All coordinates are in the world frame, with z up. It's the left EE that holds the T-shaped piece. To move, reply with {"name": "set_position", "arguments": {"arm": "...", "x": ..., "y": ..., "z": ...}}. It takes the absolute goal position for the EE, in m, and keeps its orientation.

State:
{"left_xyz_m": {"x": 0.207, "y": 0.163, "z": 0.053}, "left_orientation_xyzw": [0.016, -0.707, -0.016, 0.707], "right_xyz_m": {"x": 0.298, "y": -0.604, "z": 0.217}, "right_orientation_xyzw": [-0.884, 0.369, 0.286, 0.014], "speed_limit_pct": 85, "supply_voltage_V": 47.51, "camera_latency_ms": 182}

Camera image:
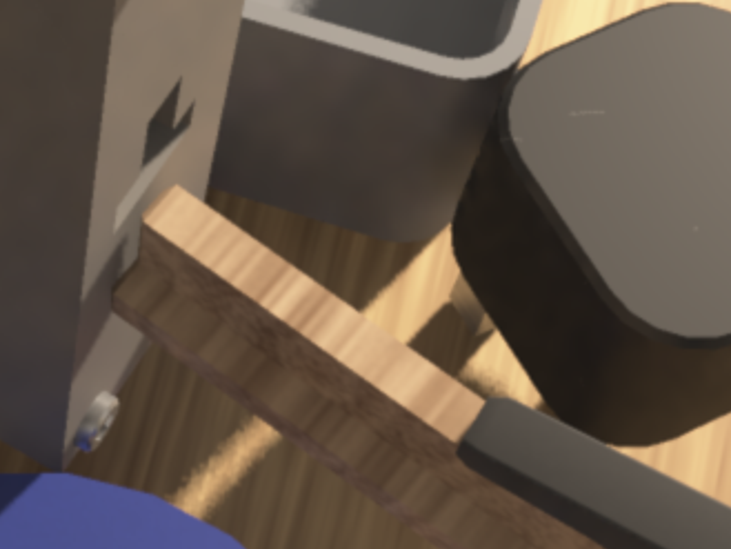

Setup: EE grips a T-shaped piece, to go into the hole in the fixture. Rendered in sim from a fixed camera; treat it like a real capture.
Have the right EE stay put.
{"name": "set_position", "arguments": {"arm": "right", "x": 0.298, "y": -0.604, "z": 0.217}}
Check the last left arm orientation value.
[0.016, -0.707, -0.016, 0.707]
